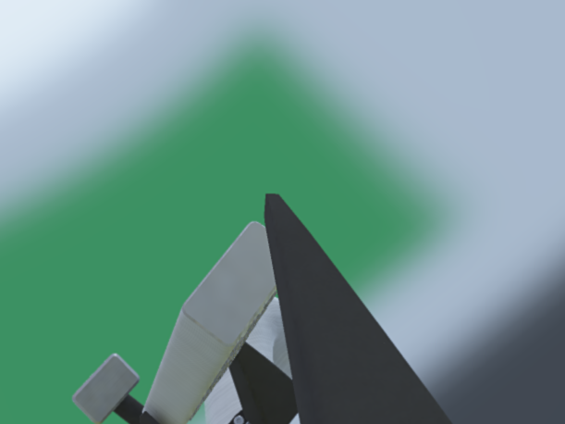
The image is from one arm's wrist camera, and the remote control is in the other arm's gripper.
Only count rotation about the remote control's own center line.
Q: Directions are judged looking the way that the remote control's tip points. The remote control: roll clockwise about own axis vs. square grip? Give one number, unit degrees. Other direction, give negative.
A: 5
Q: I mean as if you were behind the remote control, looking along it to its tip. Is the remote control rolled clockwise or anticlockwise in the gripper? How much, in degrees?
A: clockwise, 5 deg
